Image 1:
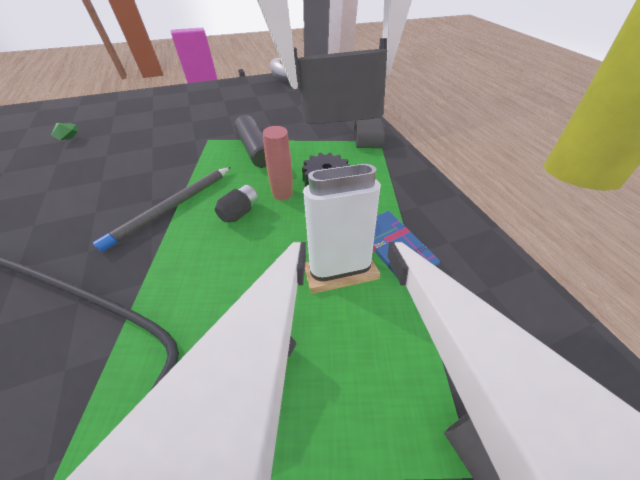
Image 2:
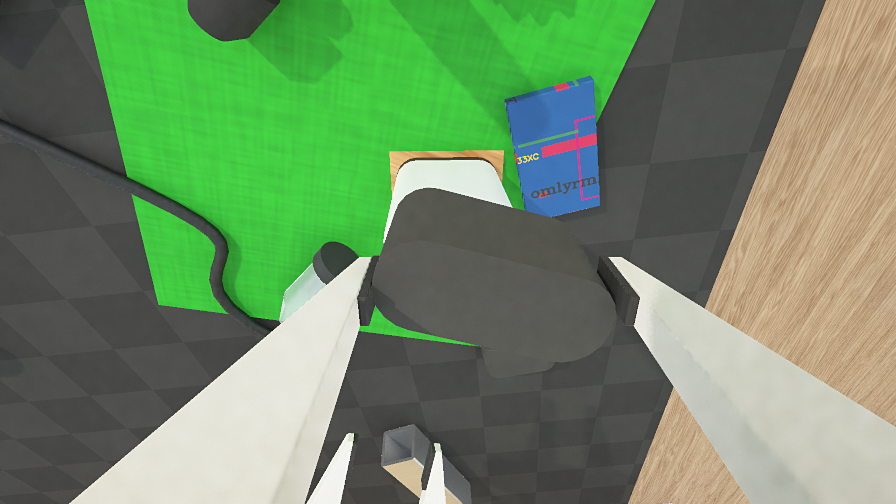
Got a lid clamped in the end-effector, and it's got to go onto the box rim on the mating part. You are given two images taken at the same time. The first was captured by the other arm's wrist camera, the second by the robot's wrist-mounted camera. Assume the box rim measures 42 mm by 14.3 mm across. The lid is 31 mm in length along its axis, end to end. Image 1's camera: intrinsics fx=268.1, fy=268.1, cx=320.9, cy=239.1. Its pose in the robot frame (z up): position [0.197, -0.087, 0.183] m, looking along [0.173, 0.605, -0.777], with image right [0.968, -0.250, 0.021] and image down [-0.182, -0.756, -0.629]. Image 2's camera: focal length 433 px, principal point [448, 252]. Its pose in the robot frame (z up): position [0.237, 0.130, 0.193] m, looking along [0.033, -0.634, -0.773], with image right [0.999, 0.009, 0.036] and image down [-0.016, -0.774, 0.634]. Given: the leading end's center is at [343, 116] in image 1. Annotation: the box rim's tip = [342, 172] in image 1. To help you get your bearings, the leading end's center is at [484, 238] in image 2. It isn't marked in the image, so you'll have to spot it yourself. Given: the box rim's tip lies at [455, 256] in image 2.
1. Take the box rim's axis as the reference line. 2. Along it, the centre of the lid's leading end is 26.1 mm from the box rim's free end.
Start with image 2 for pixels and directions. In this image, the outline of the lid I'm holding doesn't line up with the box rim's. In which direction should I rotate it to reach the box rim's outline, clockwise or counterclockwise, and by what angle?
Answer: Counterclockwise, 15°.
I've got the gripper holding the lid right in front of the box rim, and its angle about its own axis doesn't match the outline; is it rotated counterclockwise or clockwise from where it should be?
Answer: It's rotated 15° clockwise from where it should be.
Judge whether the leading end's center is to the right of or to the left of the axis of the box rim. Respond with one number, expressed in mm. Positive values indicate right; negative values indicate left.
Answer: 9
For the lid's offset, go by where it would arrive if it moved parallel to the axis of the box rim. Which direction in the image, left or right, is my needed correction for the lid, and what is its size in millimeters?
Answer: Left, 9 mm
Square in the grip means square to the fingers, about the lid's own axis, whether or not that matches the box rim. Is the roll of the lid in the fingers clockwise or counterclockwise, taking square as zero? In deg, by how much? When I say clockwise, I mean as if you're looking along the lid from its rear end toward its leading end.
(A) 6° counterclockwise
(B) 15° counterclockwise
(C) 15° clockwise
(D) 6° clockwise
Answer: C
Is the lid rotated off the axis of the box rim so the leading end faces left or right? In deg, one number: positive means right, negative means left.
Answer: 3
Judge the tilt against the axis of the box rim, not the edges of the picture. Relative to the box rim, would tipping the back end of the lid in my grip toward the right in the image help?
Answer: Yes
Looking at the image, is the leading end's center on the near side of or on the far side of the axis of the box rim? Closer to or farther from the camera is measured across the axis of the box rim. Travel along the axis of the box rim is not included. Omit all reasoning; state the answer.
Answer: Near side
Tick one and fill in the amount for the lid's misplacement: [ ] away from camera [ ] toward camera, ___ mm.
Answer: Toward camera, 18 mm
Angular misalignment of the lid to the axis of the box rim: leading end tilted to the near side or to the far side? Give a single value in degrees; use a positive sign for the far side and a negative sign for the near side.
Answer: 2
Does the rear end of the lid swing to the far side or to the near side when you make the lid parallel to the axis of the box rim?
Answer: Far side
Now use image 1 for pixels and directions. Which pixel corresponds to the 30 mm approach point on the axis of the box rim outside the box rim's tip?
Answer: [343, 119]
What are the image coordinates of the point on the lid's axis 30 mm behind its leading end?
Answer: [341, 56]
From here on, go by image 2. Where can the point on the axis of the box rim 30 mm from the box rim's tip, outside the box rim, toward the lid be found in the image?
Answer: [461, 309]
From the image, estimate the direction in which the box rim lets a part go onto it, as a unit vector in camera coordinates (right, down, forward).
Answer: [-0.04, -0.46, 0.89]
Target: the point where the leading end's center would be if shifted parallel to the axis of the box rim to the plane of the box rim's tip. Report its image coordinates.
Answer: [475, 202]
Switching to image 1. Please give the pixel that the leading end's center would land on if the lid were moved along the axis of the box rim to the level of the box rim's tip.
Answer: [342, 158]
